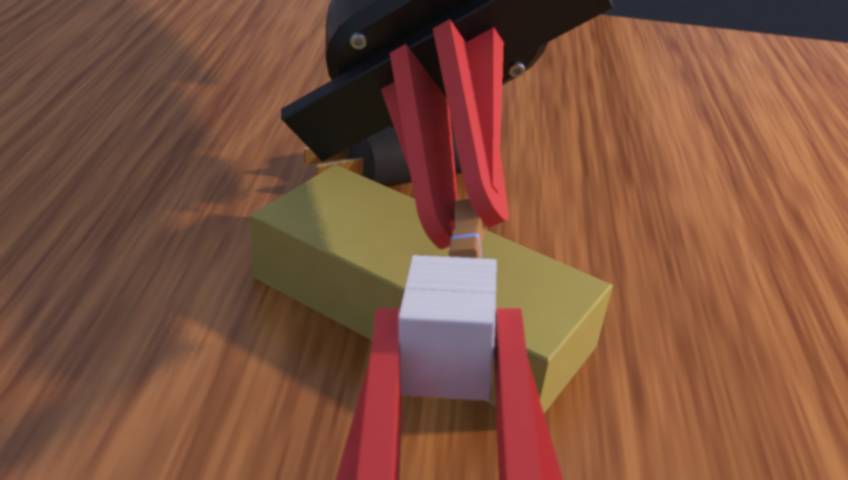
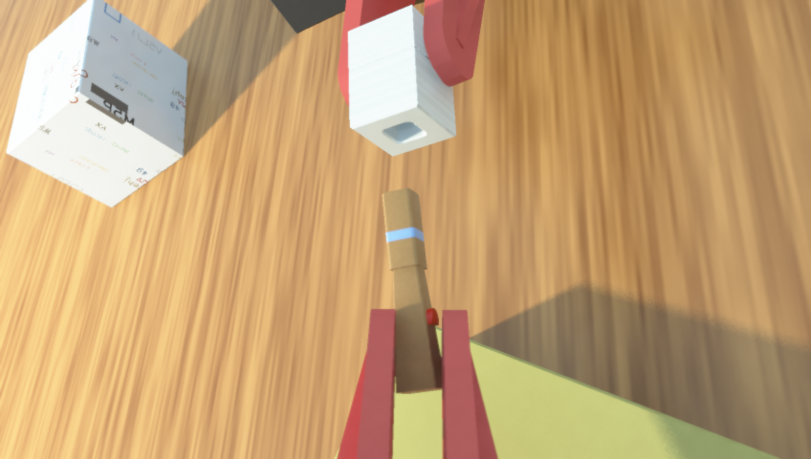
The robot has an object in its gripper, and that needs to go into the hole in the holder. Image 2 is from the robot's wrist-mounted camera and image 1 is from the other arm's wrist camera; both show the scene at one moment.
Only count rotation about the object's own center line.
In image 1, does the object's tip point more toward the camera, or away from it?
toward
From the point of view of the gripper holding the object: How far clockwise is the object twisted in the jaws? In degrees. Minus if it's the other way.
-20
